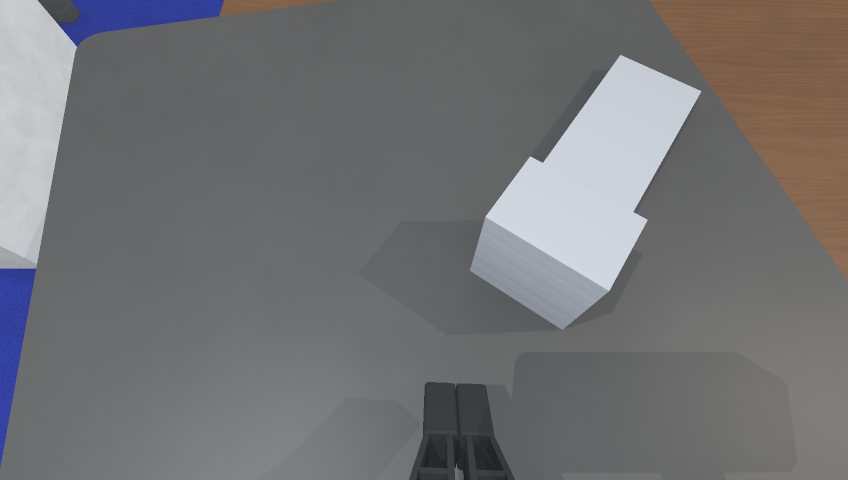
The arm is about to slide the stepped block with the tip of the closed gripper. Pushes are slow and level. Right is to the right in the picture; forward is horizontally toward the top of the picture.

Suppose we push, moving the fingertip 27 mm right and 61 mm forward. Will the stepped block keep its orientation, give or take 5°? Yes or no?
No
